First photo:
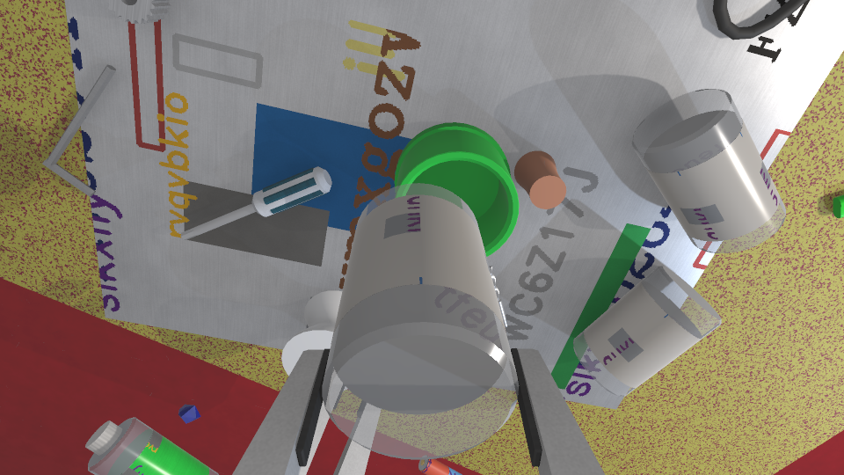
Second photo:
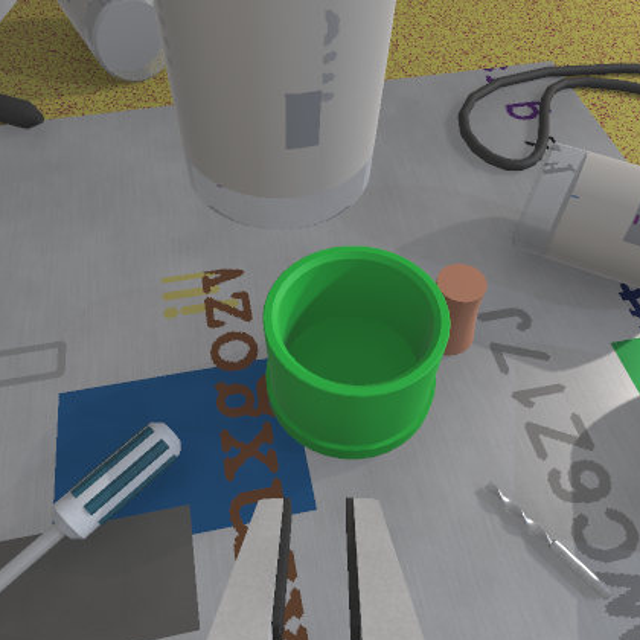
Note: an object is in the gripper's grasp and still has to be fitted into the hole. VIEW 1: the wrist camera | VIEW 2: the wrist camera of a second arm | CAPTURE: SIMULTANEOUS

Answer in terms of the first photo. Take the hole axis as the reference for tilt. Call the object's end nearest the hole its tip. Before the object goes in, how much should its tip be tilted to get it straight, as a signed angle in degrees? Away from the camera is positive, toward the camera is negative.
+2.0°
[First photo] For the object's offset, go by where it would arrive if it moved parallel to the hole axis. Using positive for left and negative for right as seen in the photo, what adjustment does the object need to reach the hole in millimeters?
-18 mm
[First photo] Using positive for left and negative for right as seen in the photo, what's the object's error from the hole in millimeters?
+18 mm
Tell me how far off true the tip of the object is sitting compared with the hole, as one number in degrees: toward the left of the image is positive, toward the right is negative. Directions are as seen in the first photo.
1.6°
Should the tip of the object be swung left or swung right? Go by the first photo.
It should be swung right.
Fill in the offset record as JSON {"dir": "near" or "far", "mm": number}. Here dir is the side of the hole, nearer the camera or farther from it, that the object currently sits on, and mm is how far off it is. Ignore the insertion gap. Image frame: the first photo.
{"dir": "near", "mm": 17}
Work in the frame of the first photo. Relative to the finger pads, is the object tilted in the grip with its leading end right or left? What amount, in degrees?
left, 1.7°
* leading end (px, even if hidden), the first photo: (417, 237)
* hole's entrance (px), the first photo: (456, 212)
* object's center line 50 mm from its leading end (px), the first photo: (419, 321)
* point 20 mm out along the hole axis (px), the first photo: (458, 230)
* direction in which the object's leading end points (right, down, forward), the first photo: [-0.02, -0.51, 0.86]
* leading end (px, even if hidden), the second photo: (279, 168)
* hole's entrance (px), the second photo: (356, 313)
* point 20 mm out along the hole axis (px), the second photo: (359, 276)
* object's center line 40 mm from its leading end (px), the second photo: (276, 14)
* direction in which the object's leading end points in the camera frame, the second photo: [-0.05, 0.52, 0.85]
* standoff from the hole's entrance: 57 mm
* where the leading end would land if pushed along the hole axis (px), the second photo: (288, 299)
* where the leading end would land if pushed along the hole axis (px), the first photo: (419, 184)
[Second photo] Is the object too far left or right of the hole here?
left
